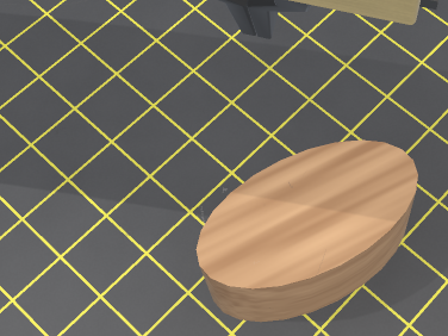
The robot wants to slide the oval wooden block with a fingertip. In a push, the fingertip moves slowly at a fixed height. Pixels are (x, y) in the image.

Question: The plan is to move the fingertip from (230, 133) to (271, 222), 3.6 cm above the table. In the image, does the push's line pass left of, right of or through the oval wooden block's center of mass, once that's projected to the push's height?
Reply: Left of it

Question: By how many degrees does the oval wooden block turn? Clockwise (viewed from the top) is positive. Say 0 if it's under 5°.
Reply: -35
